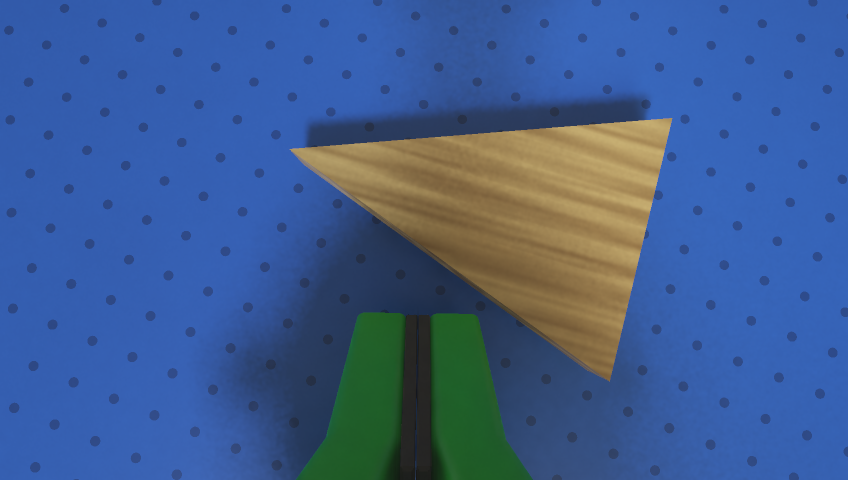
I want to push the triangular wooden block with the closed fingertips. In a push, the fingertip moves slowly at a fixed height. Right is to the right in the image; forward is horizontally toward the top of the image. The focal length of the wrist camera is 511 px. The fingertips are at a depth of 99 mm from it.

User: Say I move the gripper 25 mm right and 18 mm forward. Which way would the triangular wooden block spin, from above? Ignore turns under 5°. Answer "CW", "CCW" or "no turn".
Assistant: CCW

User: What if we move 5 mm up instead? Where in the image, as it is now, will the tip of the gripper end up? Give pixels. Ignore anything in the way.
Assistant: (417, 355)

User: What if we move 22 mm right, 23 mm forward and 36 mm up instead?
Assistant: (590, 205)

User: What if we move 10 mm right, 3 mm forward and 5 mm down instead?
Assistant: (465, 333)

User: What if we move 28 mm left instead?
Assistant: (269, 354)
